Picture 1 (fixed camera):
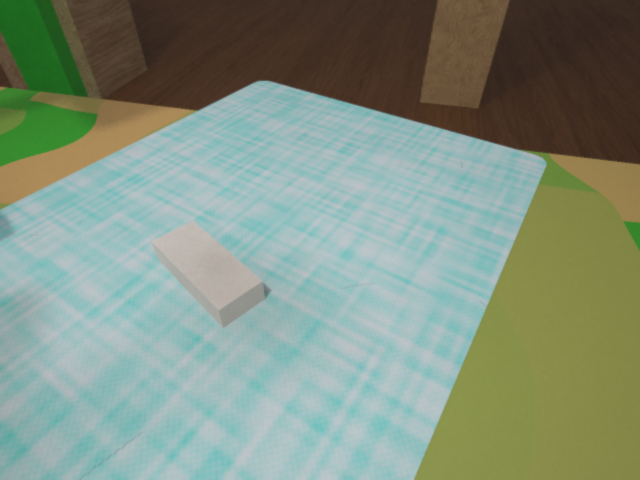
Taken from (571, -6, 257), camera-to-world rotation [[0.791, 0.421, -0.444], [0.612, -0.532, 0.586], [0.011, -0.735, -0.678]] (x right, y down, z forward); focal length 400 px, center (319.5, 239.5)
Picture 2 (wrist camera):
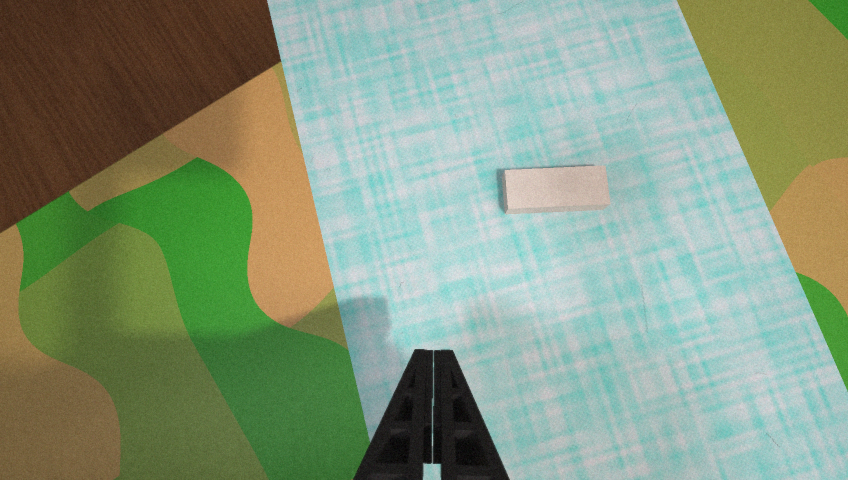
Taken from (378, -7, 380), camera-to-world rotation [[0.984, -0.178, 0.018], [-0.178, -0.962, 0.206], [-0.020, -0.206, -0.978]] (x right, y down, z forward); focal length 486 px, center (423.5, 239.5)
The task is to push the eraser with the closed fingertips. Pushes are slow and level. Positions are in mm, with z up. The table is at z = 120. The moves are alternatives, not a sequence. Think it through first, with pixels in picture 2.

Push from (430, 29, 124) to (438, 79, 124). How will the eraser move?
Center of mass: (554, 190)
Path: (517, 257) to (511, 166)
Looking along the push, its line passes 22 mm left of the center of mass.
Pushing on the left turns it clockwise.
Answer: It slides, and turns clockwise by about 50° (seen from above).

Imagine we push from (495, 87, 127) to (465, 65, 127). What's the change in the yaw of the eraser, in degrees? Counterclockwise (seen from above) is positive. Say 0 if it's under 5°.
Center of mass: (554, 190)
Path: (609, 134) to (566, 180)
Looking along the push, its line passes 1 mm left of the center of mass.
The fingertip meets that side 46° from head-on, so it slides along it, and the force ends up left of the center of mass.
That turns it clockwise.
Answer: -16

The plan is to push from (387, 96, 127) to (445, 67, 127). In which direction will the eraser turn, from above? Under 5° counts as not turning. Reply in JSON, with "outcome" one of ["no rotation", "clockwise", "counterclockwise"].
Center of mass: (554, 190)
Path: (415, 152) to (529, 182)
The line of the push goes through the center of mass.
That leaves almost no lever to turn it.
Answer: {"outcome": "no rotation"}
